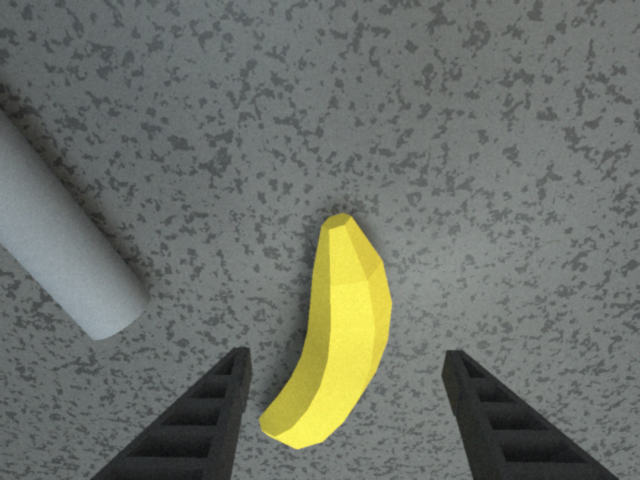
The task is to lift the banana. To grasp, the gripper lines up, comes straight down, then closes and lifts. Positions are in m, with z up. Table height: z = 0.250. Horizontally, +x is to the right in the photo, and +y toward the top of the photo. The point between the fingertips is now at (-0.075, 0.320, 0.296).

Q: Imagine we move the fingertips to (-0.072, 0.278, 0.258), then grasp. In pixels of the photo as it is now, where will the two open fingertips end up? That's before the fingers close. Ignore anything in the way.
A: (277, 365) and (414, 366)

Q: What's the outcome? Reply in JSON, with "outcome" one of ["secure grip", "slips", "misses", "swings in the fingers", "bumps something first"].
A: {"outcome": "secure grip"}

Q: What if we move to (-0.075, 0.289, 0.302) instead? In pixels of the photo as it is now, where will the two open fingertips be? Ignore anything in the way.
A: (256, 435) and (434, 438)

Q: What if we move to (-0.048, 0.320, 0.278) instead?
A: (332, 322) and (504, 324)

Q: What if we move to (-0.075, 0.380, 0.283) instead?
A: (241, 169) and (463, 171)

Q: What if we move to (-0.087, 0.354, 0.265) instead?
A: (222, 223) and (399, 224)

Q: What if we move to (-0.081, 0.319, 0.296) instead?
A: (232, 361) and (423, 364)

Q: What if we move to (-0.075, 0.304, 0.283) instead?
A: (260, 365) and (427, 367)

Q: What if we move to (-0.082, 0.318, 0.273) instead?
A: (241, 318) and (407, 320)
